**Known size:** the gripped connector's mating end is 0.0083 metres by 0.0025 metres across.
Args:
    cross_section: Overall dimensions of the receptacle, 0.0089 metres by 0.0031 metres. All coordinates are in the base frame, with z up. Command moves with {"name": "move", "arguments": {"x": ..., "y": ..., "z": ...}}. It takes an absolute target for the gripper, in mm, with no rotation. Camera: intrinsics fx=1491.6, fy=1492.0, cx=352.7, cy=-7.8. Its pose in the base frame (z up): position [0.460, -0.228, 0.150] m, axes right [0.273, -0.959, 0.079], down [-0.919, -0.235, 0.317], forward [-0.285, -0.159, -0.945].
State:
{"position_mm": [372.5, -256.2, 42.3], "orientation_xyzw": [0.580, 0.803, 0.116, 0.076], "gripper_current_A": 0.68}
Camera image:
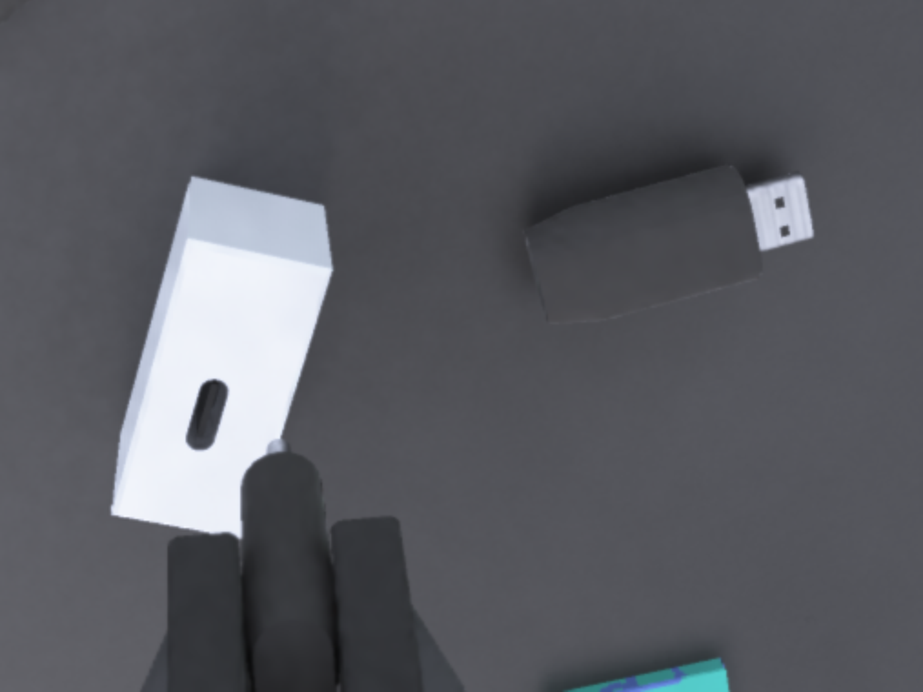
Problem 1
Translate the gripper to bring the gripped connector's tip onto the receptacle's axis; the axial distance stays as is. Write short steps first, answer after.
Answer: Now at [372.5, -256.2, 42.3]
Move by [0.0, 7.7, 0.0]
x: 372.5 + 0.0 = 372.5
y: -256.2 + 7.7 = -248.5
z: 42.3 + 0.0 = 42.3
Answer: {"name": "move", "arguments": {"x": 372.5, "y": -248.5, "z": 42.3}}
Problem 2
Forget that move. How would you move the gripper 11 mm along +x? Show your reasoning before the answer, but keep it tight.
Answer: Now at [372.5, -256.2, 42.3]
Move by [11.0, 0.0, 0.0]
x: 372.5 + 11.0 = 383.5
y: -256.2 + 0.0 = -256.2
z: 42.3 + 0.0 = 42.3
Answer: {"name": "move", "arguments": {"x": 383.5, "y": -256.2, "z": 42.3}}
